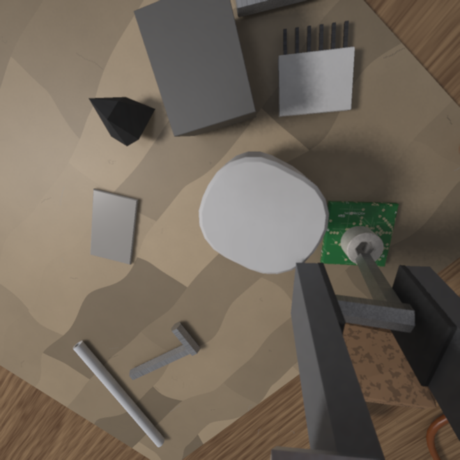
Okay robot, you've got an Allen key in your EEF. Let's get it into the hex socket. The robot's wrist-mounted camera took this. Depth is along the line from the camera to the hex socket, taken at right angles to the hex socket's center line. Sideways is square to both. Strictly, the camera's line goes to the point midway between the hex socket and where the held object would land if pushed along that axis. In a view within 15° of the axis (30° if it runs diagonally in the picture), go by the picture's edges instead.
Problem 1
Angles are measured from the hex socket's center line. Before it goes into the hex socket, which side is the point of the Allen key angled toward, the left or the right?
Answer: It's angled toward the right.
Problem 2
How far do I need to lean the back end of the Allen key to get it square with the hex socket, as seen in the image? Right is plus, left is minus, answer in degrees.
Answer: 4°
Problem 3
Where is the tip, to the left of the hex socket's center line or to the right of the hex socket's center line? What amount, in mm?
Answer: 3.7 mm left
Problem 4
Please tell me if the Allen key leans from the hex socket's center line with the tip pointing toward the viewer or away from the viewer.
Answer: Away
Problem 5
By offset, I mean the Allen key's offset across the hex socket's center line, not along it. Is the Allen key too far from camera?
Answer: Yes
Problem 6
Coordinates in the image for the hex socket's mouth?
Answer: (365, 249)
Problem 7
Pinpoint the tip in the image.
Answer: (364, 259)
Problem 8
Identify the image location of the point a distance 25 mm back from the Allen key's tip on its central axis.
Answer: (374, 279)
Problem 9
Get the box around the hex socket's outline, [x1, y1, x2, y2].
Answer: [356, 242, 374, 256]
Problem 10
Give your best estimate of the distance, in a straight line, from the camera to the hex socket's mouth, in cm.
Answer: 14.8 cm
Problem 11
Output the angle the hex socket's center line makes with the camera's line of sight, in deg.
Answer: 31
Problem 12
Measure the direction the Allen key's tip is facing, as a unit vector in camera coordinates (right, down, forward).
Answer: [0.29, -0.22, 0.93]
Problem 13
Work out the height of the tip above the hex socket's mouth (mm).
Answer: 2.8
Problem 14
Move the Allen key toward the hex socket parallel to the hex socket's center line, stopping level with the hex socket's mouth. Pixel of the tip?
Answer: (361, 257)
